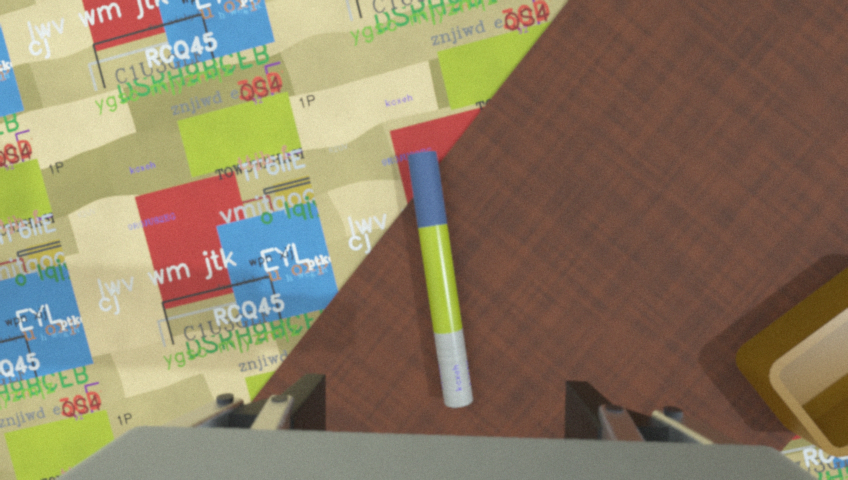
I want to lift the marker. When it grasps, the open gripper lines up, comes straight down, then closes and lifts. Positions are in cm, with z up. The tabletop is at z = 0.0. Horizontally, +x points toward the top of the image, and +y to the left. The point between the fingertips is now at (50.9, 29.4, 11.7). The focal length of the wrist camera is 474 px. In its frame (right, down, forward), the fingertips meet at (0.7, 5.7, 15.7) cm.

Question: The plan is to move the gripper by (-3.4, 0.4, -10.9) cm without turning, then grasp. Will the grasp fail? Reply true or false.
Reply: false
